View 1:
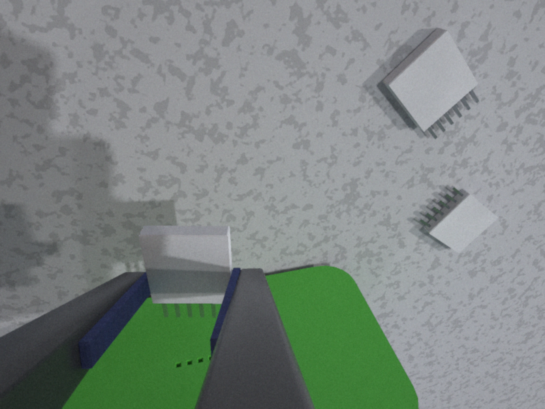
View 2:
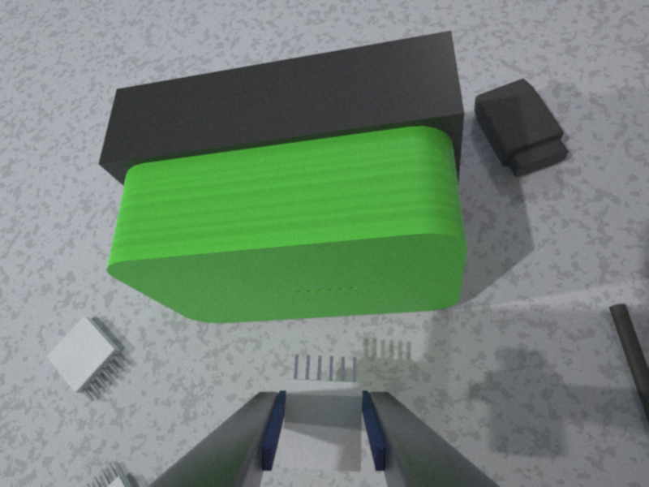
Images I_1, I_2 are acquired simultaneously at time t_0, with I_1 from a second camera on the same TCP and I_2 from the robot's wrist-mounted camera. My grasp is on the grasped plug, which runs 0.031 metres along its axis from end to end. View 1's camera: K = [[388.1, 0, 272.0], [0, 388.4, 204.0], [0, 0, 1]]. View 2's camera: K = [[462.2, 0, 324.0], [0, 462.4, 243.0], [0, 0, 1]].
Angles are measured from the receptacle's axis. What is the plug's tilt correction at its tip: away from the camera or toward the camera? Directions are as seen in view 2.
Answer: The tip needs 2.2° away from the camera.

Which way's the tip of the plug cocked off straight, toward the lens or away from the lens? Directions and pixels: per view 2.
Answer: Toward

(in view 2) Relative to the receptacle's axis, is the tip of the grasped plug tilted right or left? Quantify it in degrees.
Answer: right, 2.8 degrees

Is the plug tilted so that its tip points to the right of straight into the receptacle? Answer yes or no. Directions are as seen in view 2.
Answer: yes
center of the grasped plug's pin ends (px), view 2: (325, 355)
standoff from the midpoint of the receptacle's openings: 21.0 mm
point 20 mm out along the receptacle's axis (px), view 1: (196, 318)
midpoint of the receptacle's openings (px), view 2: (326, 290)
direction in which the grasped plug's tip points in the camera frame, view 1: [-0.01, 0.85, 0.53]
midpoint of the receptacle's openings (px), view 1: (205, 358)
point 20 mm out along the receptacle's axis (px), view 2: (326, 352)
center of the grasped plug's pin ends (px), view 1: (196, 316)
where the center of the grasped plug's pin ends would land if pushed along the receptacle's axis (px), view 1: (205, 358)
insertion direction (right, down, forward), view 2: [0.00, -0.91, 0.42]
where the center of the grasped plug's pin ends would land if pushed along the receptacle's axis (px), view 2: (325, 290)

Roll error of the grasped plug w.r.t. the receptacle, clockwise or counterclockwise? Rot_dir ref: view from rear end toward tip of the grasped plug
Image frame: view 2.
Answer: clockwise
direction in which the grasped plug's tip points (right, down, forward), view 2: [0.05, -0.92, 0.38]
